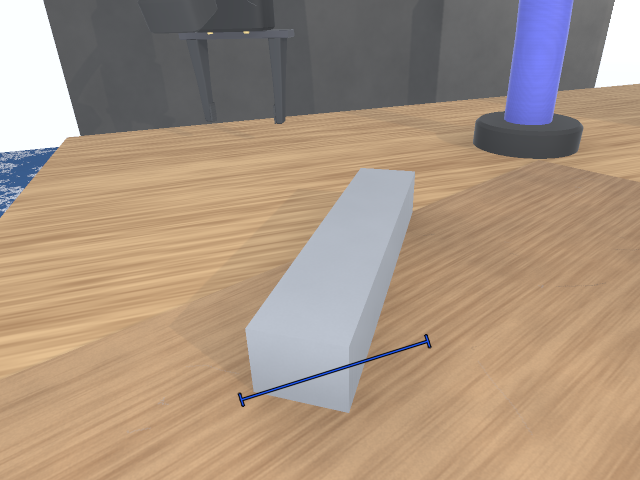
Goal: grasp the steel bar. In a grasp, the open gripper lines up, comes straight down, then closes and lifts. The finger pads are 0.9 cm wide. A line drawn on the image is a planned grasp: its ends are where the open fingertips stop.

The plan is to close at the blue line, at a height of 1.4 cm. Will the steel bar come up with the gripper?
No
